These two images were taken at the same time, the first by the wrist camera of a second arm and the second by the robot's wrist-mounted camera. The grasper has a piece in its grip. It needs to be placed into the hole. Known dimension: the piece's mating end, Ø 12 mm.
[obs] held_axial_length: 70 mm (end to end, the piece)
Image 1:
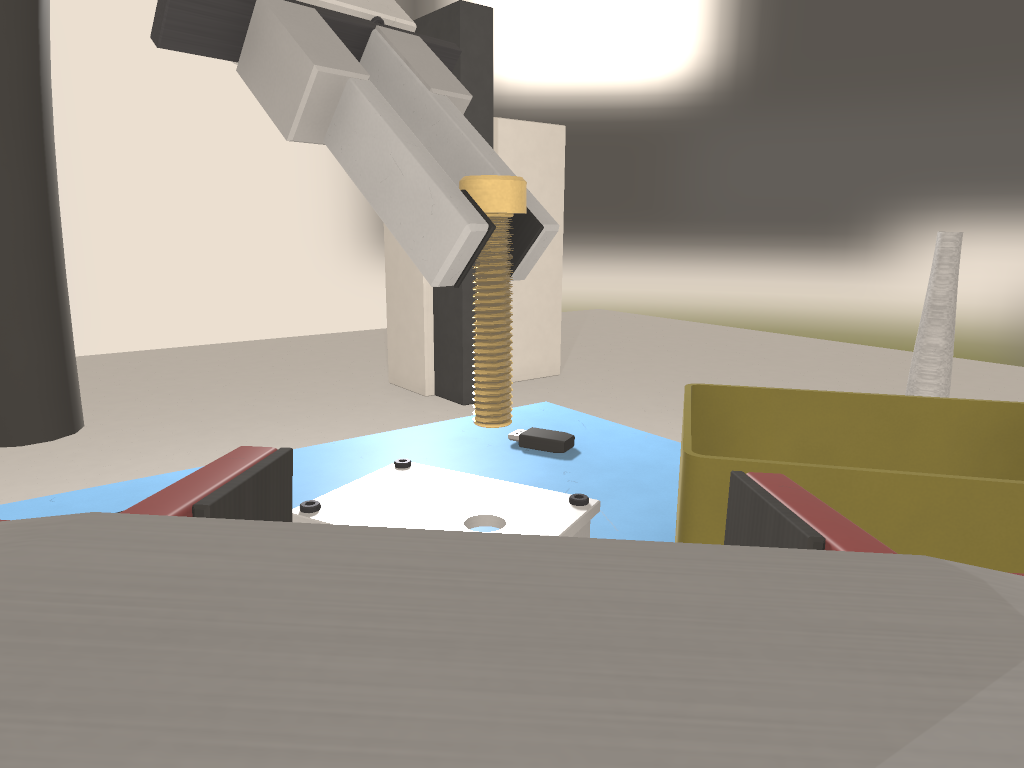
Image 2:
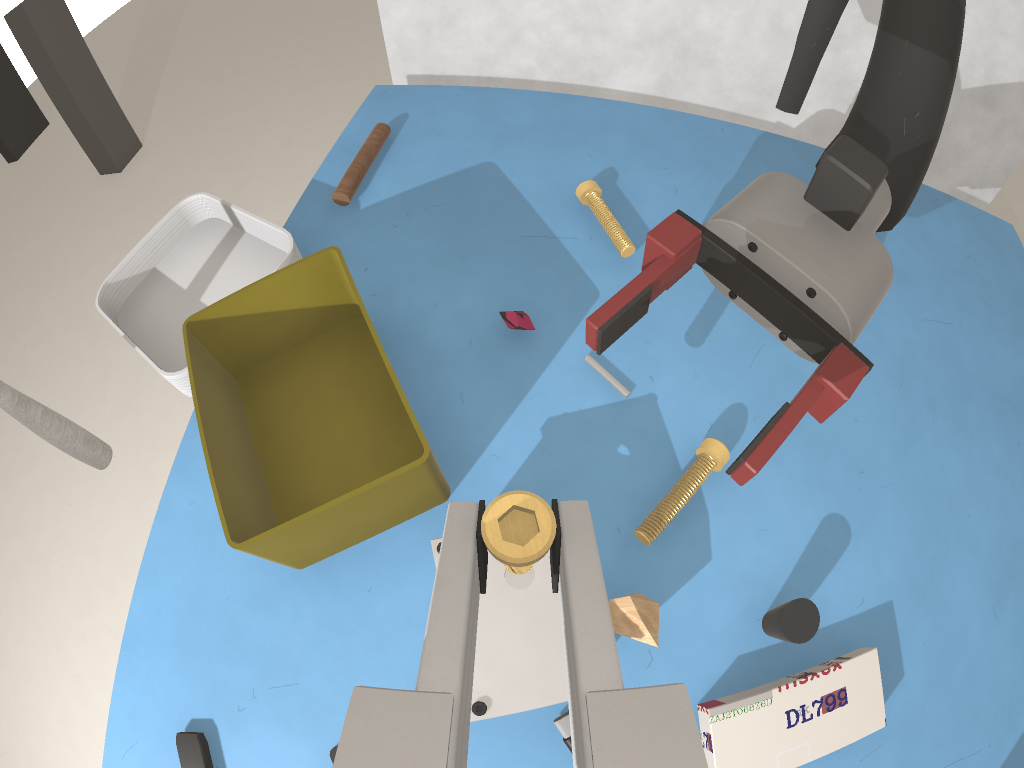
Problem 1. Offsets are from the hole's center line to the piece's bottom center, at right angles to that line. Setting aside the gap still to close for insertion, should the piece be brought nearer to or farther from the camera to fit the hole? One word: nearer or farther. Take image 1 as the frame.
farther
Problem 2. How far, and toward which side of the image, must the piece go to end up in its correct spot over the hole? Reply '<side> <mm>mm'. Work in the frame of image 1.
left 2.3mm
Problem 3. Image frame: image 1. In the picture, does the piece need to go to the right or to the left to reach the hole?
It needs to go to the left.
